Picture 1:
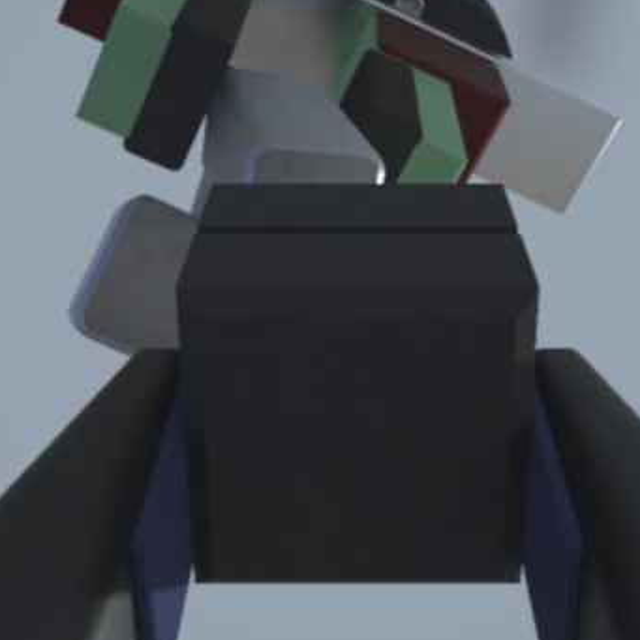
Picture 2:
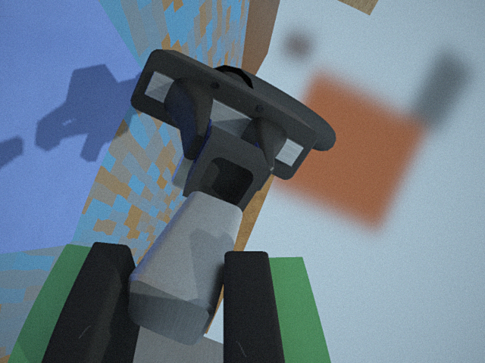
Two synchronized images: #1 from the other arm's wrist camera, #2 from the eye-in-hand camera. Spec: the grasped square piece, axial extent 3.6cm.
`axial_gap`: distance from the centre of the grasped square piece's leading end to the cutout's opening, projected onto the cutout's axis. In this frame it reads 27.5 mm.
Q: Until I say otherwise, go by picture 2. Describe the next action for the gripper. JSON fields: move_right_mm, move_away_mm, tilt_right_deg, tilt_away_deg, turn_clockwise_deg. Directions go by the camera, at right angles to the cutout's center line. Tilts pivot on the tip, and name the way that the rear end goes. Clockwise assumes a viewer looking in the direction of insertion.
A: {"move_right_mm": 4.7, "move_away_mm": 2.5, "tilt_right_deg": 12, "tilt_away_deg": 6, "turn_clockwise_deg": 9}

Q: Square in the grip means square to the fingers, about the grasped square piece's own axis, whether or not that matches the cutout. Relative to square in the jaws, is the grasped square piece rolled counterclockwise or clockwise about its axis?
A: clockwise

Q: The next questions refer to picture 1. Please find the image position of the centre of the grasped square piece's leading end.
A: (310, 212)

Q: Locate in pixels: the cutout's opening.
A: (357, 314)

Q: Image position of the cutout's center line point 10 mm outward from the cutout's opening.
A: (357, 271)

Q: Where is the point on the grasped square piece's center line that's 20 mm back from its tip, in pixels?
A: (280, 159)

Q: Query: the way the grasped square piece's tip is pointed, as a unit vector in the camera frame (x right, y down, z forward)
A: [0.23, 0.37, -0.90]

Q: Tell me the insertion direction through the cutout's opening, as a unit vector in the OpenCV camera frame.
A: [0.00, 0.38, -0.93]

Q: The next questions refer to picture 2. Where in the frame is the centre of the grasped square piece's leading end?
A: (210, 220)

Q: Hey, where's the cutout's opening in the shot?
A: (225, 183)

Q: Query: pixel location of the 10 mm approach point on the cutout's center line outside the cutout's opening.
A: (225, 196)

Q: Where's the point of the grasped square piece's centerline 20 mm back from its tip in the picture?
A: (189, 263)

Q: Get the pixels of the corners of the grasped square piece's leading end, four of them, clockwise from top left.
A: (194, 190), (242, 209), (226, 247), (182, 229)

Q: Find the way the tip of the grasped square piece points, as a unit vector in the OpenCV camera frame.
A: [0.14, -0.37, 0.92]

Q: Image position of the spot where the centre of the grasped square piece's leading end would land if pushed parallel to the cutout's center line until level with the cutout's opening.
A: (213, 177)

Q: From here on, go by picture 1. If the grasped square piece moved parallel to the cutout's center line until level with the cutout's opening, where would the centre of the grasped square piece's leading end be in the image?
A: (299, 316)
